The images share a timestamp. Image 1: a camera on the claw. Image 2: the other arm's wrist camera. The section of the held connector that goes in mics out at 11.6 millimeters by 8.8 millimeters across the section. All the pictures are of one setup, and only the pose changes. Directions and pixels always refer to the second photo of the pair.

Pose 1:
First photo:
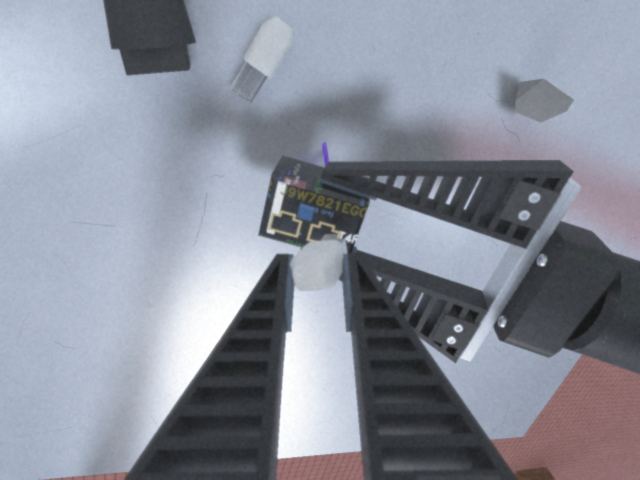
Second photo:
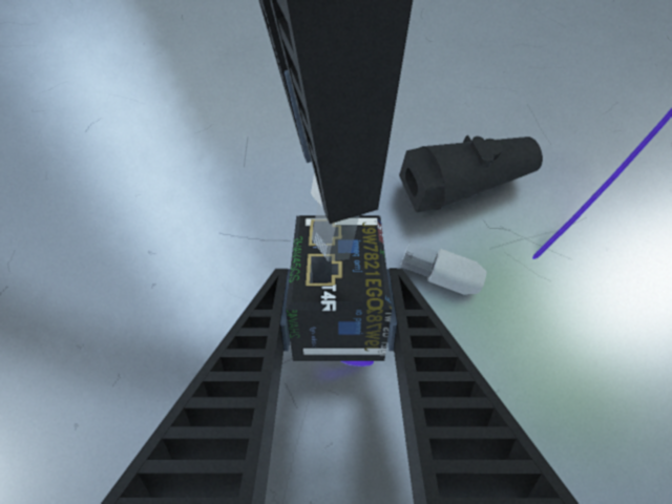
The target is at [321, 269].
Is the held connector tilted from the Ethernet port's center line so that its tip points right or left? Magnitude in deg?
Left, 11.5 deg
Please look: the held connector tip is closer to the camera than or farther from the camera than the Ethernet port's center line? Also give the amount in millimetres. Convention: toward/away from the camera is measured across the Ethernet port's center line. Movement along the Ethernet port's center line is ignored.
Closer, 4.3 mm
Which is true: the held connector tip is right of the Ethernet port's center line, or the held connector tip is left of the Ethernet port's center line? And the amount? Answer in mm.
Right, 2.8 mm
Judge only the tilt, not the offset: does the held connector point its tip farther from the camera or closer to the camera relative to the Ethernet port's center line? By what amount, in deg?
Closer, 11.3 deg

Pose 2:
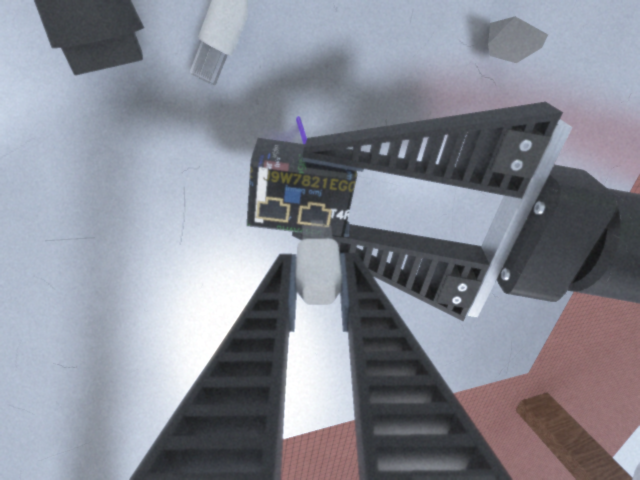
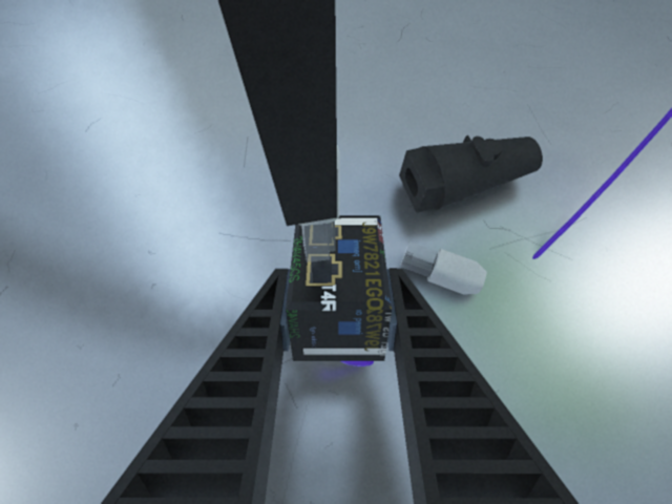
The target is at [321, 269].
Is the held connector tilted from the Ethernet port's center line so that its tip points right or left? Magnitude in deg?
0.0 deg
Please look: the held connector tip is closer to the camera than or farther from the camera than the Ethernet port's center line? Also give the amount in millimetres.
Closer, 1.0 mm
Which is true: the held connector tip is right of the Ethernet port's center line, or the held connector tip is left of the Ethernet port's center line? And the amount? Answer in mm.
Left, 1.3 mm
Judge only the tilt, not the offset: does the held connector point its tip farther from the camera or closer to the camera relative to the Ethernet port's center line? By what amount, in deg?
0.0 deg

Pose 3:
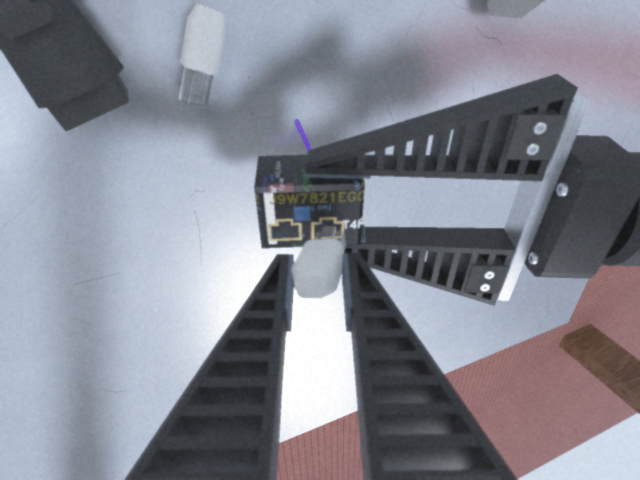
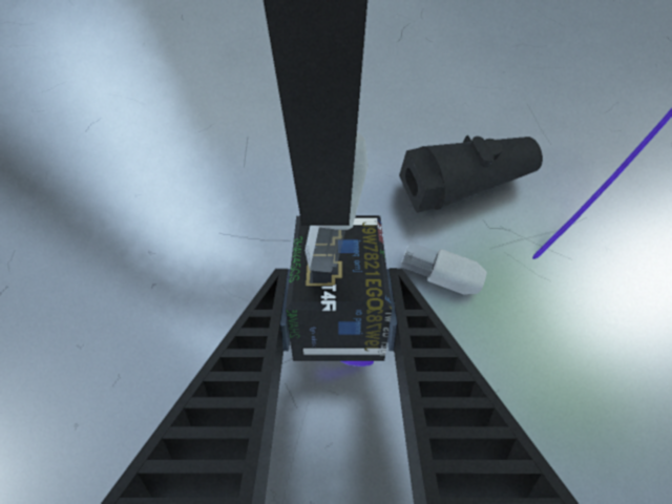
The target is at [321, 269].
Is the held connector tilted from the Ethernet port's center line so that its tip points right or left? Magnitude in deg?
Left, 13.6 deg
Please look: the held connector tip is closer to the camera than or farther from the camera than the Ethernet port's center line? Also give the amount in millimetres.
Closer, 1.1 mm
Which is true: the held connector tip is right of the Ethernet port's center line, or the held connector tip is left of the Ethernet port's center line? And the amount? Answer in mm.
Left, 0.9 mm
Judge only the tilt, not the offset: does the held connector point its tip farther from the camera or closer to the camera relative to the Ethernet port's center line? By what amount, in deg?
Closer, 14.6 deg

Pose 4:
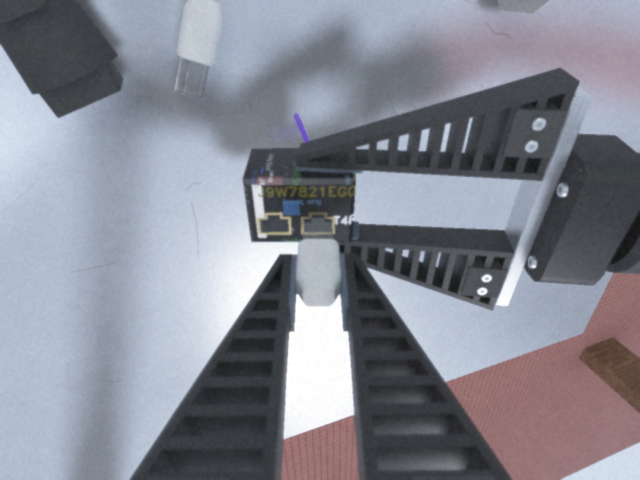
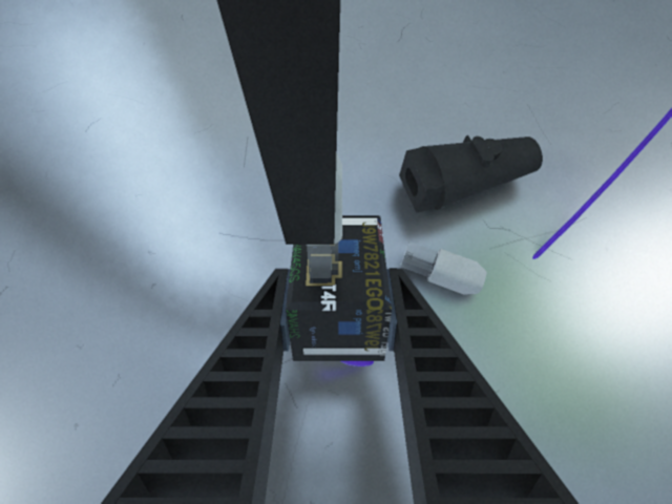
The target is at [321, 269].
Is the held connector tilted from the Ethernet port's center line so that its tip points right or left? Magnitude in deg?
0.0 deg
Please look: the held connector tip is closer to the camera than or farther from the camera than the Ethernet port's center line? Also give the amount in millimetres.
0.0 mm
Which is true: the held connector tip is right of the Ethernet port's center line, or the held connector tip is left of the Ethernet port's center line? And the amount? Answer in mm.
0.0 mm
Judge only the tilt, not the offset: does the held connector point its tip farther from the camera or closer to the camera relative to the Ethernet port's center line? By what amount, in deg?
0.0 deg

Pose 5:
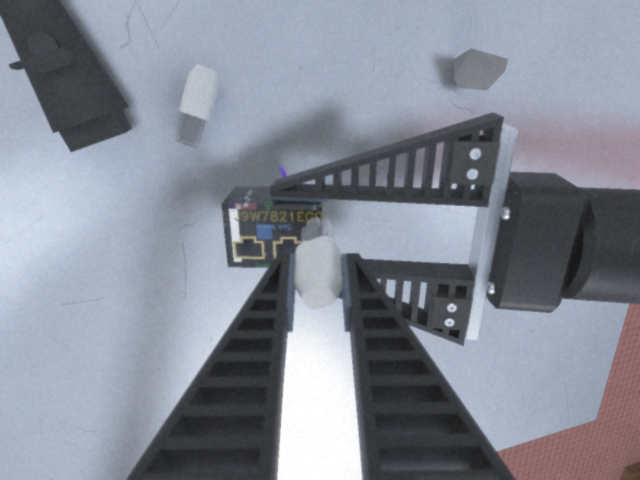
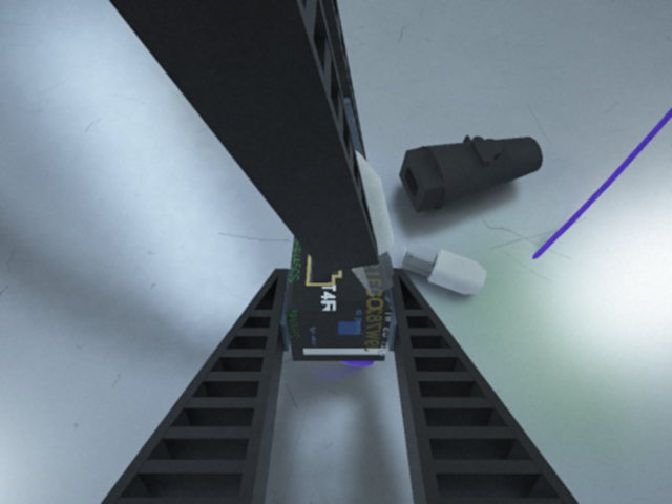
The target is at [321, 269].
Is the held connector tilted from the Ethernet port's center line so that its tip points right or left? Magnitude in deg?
Right, 13.9 deg
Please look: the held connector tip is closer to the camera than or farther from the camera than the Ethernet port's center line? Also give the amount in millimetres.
Closer, 13.3 mm
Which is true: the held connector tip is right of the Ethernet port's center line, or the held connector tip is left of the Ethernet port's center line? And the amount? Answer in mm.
Right, 15.2 mm
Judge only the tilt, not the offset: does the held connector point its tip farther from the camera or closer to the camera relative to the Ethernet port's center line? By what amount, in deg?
Farther, 2.6 deg
